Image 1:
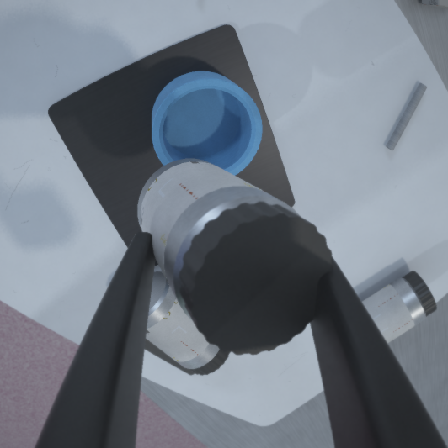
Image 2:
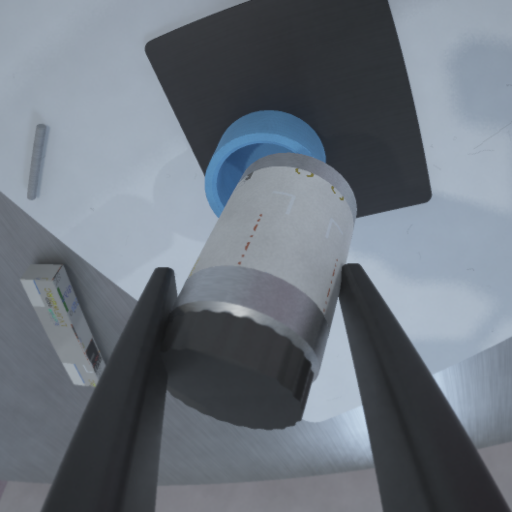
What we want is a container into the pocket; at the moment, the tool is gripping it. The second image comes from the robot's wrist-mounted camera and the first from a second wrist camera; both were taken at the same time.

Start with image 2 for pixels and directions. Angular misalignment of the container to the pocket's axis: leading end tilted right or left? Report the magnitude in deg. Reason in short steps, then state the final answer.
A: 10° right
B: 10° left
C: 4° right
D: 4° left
Leading end at (297, 200)
50 mm back along its center line: (260, 299)
If it were straight, that would be at (290, 285)
The difference has a component of 27.1 px left
At about 3.26 px/mm, that's 27.1 / 3.26 = 8.3 mm
Its back end leans asin(8.3 / 50) = 10° that way, so its leading end points right
Final answer: A

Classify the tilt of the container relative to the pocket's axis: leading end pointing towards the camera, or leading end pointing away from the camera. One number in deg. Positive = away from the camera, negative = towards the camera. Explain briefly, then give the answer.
Leading end at (297, 200)
50 mm back along its center line: (260, 299)
If it were straight, that would be at (290, 285)
The difference has a component of 22.0 px away from the camera
At about 2.42 px/mm, that's 22.0 / 2.42 = 9.1 mm
Its back end leans asin(9.1 / 50) = 10° that way, so its leading end points towards the camera
Final answer: -10

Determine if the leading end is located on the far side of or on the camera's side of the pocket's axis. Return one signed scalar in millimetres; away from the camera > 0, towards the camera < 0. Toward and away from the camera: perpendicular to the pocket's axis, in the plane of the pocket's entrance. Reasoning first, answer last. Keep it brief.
Image 2: leading end at (297, 200), pocket at (264, 190)
Image 1: leading end at (186, 207), pocket at (208, 133)
Let g be the gap along the axis, d the offset away from image 2's camera, and s the offset to the right in image 2
s ≈ 14.8 mm
In image 2 it looks 1.4 mm out along the axis: 0.49 g + 0.87 d - 0.06 s = 1.4
In image 1 it looks 26.0 mm out along the axis: 0.31 g - 0.82 d - 0.48 s = 26.0
Solving: g = 45.7 mm, d = -23.1 mm
Final answer: -23.1

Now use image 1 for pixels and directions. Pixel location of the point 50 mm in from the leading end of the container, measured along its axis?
(224, 246)

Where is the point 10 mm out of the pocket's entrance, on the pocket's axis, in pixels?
(210, 138)

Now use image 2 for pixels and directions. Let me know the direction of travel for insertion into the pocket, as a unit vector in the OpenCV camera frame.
[0.10, -0.66, 0.74]

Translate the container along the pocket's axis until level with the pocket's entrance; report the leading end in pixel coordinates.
(301, 153)

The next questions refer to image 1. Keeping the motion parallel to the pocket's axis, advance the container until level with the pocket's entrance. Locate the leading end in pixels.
(179, 171)
